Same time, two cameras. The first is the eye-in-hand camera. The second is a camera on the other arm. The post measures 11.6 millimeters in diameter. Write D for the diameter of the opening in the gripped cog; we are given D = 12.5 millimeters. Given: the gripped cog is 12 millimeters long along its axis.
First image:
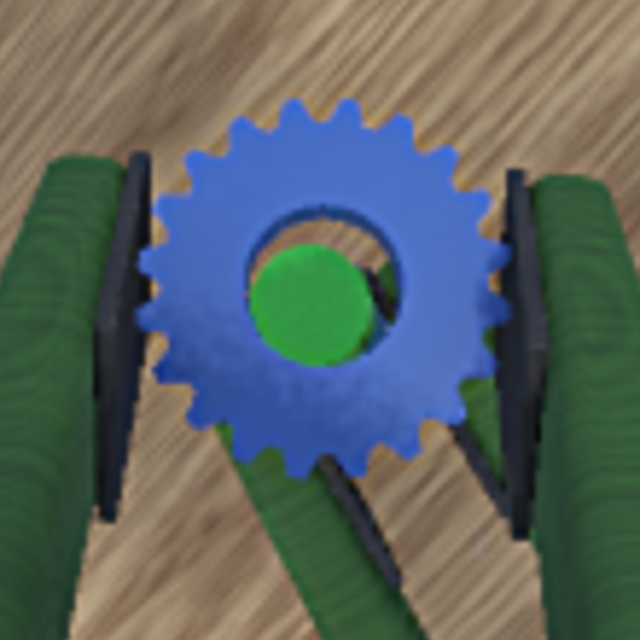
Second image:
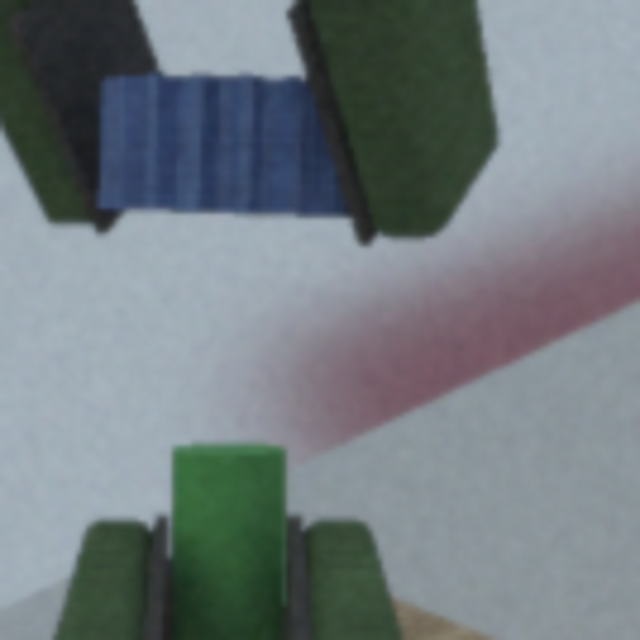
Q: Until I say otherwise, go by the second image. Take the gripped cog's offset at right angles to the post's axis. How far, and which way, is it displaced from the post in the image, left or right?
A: 2 mm right
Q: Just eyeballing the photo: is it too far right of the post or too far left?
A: It's too far right.
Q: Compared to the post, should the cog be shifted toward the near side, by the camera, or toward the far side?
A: Toward the far side, 1 mm.
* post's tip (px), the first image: [309, 305]
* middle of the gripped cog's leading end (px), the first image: [323, 294]
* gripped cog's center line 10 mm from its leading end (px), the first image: [323, 287]
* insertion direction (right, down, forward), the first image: [0.04, 0.19, 0.98]
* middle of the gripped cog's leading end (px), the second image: [247, 214]
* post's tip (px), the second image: [228, 449]
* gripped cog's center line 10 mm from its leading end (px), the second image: [251, 113]
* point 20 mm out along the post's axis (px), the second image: [228, 252]
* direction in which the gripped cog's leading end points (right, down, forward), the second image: [-0.04, 0.99, 0.10]
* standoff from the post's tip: 24 mm
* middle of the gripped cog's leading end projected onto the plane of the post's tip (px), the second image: [246, 450]
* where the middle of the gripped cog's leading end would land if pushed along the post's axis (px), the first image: [333, 307]
